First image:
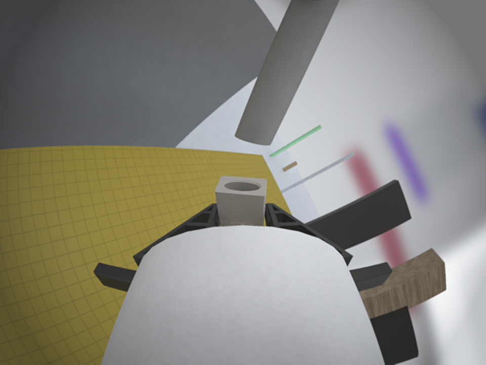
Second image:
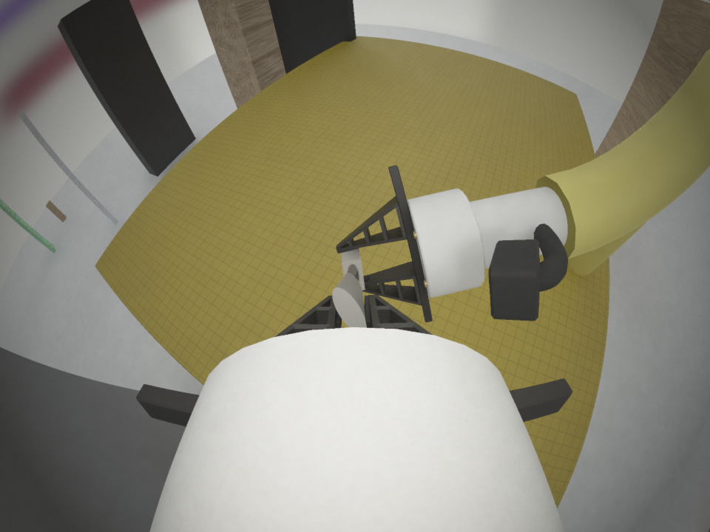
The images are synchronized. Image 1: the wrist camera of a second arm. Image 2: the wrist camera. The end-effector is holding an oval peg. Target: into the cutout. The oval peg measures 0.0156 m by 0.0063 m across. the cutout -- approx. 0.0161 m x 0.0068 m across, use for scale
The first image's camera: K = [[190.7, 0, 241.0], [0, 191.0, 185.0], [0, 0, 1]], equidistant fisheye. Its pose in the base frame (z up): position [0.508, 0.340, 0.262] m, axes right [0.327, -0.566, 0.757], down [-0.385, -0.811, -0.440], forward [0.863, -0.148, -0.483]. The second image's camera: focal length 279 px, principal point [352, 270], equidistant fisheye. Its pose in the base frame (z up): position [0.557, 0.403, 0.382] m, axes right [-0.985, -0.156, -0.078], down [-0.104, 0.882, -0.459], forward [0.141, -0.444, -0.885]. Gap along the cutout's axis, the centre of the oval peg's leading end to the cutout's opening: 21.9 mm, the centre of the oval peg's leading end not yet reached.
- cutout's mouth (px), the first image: [241, 185]
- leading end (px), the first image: [253, 139]
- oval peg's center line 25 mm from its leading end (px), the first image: [280, 79]
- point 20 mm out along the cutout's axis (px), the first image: [240, 144]
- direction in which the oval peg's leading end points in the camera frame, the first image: [-0.34, 0.73, 0.60]
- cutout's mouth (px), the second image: [353, 276]
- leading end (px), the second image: [353, 284]
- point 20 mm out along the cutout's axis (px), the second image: [355, 291]
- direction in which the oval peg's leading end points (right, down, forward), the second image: [0.02, -0.05, 1.00]
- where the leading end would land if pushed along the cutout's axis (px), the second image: [352, 269]
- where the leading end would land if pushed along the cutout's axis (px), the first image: [253, 185]
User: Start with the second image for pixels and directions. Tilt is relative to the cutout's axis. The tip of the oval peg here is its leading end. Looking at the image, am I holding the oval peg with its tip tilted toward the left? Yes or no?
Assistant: No
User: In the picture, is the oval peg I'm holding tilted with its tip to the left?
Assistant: No
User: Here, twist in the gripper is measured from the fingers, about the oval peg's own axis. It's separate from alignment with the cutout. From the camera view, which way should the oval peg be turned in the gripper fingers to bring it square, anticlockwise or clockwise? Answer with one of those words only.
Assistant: clockwise
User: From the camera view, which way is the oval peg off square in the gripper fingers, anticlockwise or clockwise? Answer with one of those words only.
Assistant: anticlockwise
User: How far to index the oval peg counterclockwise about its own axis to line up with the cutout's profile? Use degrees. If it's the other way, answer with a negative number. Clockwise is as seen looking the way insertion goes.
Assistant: -25
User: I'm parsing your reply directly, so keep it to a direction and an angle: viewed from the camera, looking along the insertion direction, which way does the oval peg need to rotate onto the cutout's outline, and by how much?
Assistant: clockwise 25°
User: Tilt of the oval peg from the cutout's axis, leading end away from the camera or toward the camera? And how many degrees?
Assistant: 22° away
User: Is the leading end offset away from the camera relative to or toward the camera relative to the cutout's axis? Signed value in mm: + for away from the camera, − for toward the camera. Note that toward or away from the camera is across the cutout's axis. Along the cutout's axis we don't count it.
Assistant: -5.2
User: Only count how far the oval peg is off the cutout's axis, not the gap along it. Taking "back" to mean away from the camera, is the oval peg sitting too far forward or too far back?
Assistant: too far forward
